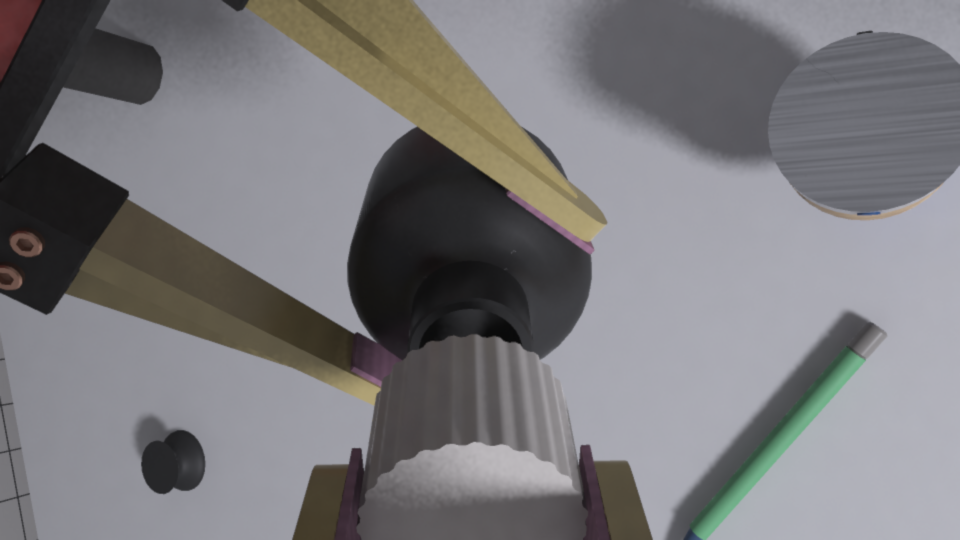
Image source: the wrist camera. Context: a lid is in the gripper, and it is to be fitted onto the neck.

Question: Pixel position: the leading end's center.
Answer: [470, 414]
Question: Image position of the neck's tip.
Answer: [470, 353]
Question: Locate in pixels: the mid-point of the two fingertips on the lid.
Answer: [471, 477]
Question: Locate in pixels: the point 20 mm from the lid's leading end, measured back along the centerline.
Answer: [472, 517]
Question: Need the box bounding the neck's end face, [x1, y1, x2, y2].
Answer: [409, 301, 531, 400]
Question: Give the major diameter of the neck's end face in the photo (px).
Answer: 122 px
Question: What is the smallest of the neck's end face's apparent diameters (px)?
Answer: 99 px
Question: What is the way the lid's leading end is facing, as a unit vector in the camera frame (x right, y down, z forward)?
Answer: [-0.02, -0.49, 0.87]
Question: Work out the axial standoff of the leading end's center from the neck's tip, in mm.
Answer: 19.2 mm
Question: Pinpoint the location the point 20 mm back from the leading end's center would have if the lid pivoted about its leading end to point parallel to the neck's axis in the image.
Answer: [471, 517]
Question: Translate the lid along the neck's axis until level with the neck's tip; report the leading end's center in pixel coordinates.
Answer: [470, 340]
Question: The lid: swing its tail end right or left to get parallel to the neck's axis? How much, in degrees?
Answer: 0°
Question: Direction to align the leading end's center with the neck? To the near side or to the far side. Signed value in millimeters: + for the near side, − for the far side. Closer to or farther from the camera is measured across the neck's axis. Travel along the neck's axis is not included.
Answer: -2.6
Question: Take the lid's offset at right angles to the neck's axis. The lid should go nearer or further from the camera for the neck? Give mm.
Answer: Further, 2.6 mm.
